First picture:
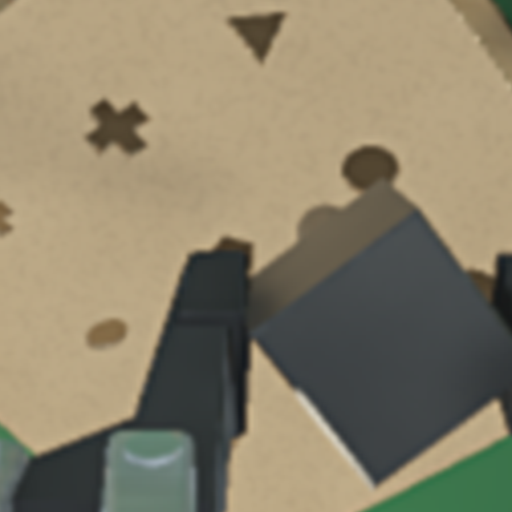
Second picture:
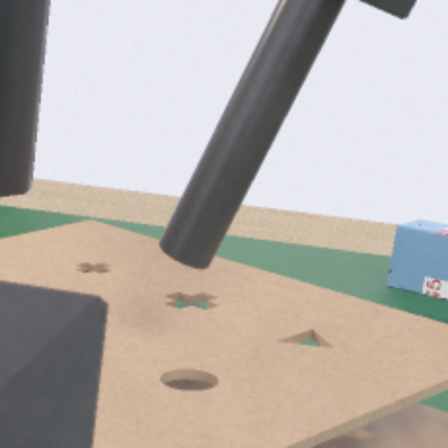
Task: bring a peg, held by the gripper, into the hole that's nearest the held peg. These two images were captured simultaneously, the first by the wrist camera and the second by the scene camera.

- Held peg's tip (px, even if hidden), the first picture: (326, 233)
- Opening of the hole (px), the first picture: (370, 170)
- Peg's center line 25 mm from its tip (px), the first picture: (343, 262)
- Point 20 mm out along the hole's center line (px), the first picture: (376, 234)
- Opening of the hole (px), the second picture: (189, 379)
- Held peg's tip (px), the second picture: (182, 256)
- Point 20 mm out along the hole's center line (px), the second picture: (195, 263)
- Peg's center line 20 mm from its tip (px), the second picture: (237, 148)
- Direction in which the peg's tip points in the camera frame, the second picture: [-0.40, 0.85, 0.34]
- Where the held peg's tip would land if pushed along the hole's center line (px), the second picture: (177, 363)
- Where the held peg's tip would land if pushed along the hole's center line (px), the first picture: (324, 173)

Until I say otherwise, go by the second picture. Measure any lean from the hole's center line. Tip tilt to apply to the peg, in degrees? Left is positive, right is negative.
-23°

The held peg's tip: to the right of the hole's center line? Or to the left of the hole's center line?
Left

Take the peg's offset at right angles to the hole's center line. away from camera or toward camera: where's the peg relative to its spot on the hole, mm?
away from camera, 7 mm

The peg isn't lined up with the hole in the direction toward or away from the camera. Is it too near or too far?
Too far

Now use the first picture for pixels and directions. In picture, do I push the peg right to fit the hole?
Yes

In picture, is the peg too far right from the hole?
No
